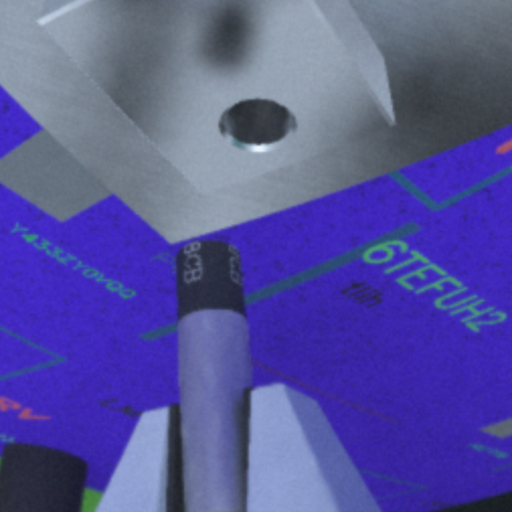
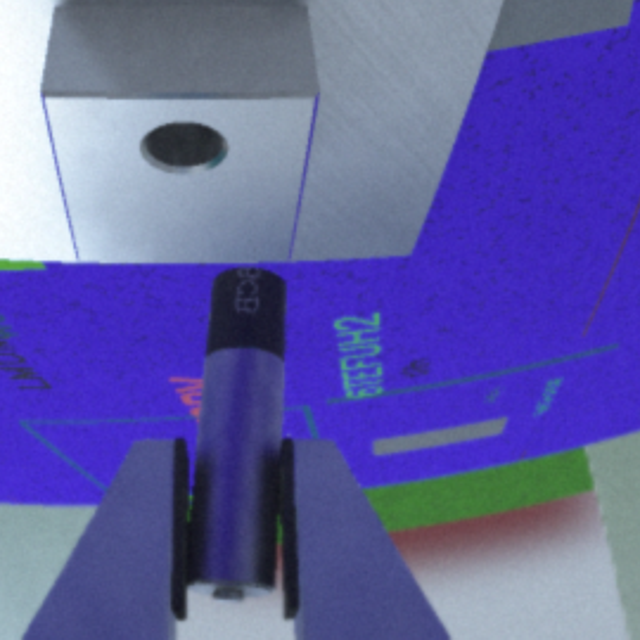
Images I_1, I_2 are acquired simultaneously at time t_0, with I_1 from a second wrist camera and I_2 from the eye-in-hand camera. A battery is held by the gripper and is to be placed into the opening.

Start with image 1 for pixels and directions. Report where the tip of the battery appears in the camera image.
(207, 256)
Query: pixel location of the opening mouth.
(257, 126)
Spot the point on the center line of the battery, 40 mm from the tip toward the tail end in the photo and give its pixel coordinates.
(224, 493)
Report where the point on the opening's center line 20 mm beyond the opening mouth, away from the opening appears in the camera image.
(255, 215)
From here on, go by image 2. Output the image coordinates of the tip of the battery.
(249, 284)
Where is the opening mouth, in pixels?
(184, 149)
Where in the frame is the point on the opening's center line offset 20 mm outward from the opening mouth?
(184, 258)
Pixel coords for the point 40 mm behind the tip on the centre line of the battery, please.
(231, 559)
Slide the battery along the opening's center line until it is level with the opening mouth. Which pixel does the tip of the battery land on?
(241, 146)
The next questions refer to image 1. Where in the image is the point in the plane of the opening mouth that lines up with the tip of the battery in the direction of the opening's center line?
(217, 144)
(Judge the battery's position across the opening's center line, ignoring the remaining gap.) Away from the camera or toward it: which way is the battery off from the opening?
away
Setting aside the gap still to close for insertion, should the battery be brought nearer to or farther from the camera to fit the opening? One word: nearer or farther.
nearer
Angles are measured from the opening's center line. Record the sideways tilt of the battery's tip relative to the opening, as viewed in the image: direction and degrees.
Left, 7°
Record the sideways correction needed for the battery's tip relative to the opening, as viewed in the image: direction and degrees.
Right, 7°
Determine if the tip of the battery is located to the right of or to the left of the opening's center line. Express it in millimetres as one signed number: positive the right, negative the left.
-7.2
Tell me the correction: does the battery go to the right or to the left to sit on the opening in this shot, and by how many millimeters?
To the right, 7.2 millimeters
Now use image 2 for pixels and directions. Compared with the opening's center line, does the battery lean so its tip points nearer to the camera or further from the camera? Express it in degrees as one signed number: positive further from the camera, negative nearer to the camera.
4
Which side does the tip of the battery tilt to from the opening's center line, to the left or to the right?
right
